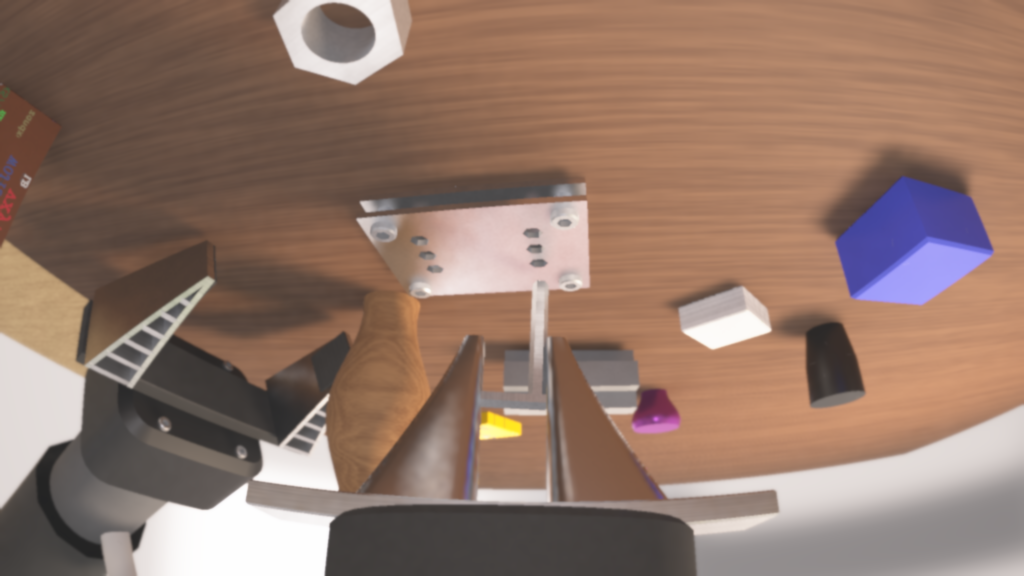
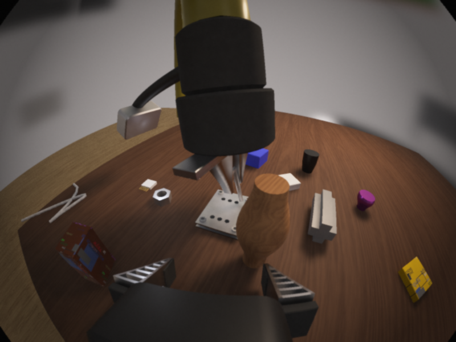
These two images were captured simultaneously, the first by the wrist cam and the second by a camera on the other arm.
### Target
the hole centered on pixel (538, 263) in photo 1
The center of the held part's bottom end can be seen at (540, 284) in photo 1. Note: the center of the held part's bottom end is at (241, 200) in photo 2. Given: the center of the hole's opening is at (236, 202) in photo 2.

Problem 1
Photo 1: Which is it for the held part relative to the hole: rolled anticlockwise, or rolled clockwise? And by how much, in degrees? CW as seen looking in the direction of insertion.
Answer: Hard to tell from this view: probably between 14° clockwise and 16° anticlockwise. A closer look or another angle would help.
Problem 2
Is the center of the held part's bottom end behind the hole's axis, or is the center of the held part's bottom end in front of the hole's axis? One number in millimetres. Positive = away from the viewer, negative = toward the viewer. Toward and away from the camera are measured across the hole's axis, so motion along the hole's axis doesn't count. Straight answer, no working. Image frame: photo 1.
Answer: 5.2
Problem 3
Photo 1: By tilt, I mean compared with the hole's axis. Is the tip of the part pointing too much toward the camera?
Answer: No
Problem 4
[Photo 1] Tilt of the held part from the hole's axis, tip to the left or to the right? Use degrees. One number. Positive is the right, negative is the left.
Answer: 2
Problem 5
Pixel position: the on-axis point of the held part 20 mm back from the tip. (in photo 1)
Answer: (538, 342)
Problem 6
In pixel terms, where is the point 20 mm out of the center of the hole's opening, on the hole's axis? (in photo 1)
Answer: (539, 331)
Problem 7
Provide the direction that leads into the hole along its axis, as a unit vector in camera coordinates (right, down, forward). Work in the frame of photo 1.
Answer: [0.02, -0.89, 0.46]
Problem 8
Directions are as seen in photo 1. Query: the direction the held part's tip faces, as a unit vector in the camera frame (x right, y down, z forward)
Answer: [0.06, -0.74, 0.67]
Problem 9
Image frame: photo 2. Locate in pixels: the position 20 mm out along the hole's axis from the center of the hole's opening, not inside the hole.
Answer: (237, 187)
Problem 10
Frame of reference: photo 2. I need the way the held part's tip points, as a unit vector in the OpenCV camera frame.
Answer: [0.22, 0.86, 0.46]
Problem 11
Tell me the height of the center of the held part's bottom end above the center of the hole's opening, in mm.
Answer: 3.8
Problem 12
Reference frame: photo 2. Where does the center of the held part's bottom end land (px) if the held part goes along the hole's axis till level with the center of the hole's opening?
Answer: (241, 203)
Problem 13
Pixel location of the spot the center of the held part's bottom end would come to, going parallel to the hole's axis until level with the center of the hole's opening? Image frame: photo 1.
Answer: (540, 272)
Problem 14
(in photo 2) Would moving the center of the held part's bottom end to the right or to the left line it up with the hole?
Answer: left
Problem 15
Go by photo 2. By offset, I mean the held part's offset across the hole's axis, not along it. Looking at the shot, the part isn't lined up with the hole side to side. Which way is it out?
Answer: Right
